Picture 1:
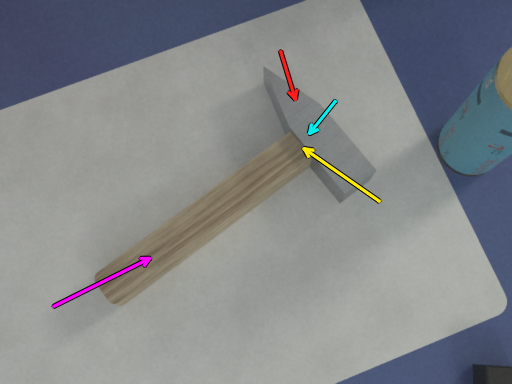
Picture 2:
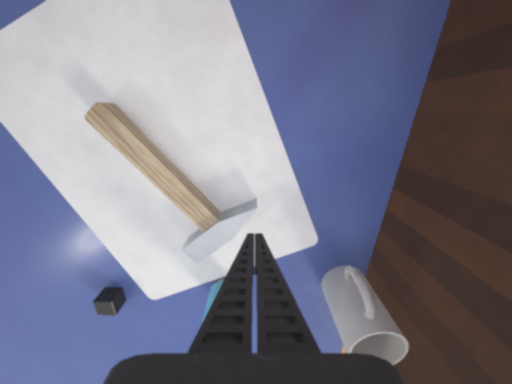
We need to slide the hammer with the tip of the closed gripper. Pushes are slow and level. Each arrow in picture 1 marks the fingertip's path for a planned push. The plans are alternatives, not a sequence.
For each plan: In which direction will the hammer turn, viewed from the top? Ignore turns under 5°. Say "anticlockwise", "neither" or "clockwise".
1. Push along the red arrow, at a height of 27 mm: anticlockwise
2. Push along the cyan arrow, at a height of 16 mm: anticlockwise
